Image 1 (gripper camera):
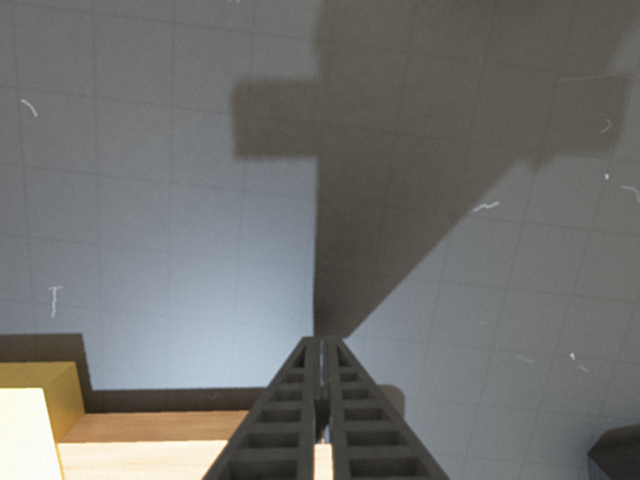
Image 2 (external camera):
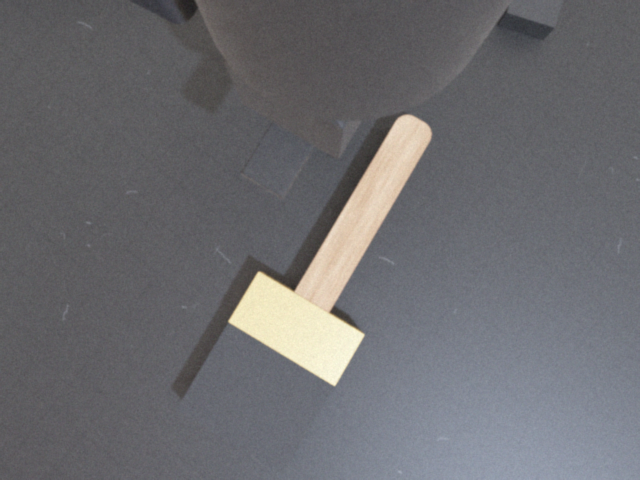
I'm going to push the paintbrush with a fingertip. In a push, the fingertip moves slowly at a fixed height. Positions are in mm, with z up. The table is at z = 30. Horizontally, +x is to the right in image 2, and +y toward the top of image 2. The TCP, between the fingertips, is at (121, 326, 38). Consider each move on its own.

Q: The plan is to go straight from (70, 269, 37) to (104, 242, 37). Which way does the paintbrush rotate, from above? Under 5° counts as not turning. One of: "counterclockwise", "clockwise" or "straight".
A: straight

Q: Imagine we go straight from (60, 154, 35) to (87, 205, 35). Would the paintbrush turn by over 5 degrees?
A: No

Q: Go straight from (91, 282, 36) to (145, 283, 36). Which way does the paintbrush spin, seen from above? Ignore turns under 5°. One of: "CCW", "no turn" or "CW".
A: CW

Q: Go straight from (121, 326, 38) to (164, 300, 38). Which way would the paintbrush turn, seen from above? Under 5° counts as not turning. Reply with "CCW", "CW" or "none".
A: CW

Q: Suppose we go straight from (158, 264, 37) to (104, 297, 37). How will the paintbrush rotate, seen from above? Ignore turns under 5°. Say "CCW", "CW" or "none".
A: CCW

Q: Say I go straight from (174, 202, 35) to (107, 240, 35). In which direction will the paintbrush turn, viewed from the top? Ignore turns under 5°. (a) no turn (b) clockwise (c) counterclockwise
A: a

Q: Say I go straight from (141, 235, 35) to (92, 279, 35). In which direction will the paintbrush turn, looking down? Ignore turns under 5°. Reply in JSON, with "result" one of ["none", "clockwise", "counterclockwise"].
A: {"result": "counterclockwise"}

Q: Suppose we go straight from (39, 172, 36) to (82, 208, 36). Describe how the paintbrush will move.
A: It slides along with almost no turn.

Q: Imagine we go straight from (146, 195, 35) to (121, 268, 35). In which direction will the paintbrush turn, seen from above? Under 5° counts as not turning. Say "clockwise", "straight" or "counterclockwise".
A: counterclockwise

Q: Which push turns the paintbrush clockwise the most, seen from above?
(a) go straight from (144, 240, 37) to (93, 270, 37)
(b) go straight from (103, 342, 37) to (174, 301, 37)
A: (b)

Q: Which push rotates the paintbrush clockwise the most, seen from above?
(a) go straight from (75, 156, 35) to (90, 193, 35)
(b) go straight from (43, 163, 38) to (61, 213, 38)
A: (b)

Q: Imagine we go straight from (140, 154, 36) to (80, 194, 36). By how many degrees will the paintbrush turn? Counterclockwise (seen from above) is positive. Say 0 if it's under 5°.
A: -18

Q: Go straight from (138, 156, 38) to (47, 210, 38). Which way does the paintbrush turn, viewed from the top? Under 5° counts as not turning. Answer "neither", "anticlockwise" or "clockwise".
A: clockwise
